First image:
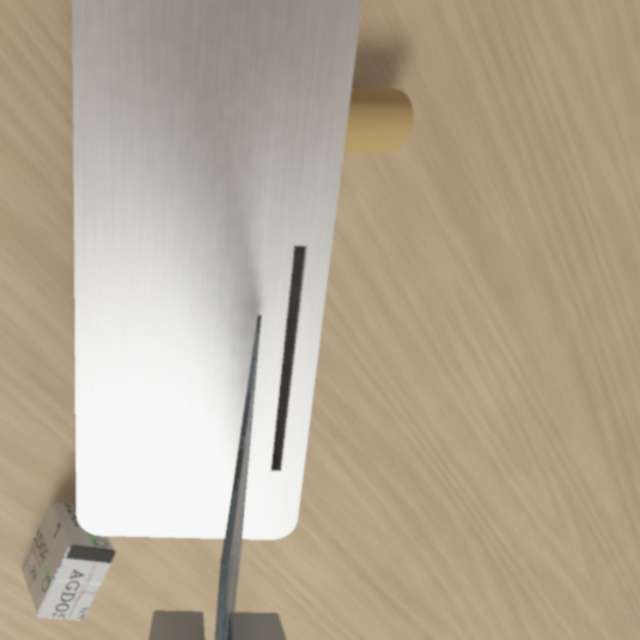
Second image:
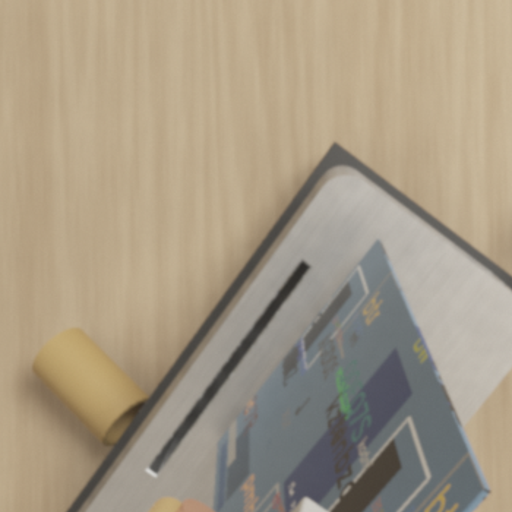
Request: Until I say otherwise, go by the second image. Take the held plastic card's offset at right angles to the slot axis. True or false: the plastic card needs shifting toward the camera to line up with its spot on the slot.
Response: False
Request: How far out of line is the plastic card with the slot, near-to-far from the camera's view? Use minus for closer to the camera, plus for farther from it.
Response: -10.3 mm
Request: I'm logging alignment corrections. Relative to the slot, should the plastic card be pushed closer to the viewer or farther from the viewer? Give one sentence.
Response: It should be pushed farther from the viewer.
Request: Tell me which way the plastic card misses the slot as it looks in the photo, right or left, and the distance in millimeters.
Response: Right, 12.1 millimeters
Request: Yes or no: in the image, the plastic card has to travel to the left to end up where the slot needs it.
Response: Yes
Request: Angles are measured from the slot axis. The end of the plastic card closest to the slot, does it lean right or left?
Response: It leans left.
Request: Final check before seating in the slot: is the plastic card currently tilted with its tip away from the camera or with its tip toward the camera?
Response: It is tilted with its tip 9° toward the camera.
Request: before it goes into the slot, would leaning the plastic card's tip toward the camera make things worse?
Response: yes
